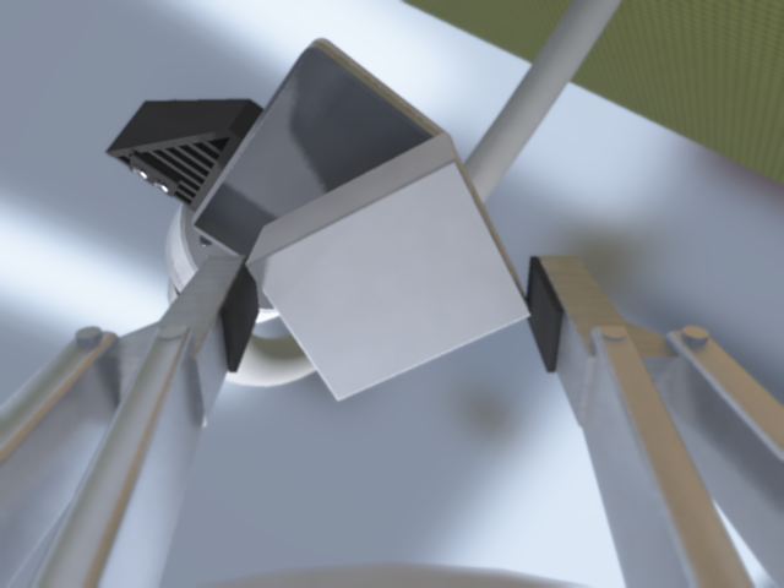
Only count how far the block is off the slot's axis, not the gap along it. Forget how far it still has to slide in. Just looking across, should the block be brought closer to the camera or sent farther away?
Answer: closer
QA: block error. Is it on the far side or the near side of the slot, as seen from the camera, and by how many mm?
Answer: Far side, 11 mm
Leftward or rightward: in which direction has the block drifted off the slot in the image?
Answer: Rightward
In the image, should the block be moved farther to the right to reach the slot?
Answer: No
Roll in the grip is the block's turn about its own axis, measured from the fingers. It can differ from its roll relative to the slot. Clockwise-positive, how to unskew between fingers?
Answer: +28°
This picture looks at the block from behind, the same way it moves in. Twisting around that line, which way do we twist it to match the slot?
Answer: Counterclockwise.
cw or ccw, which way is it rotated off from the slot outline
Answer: cw
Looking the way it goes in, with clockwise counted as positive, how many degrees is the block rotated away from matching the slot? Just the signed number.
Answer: +25
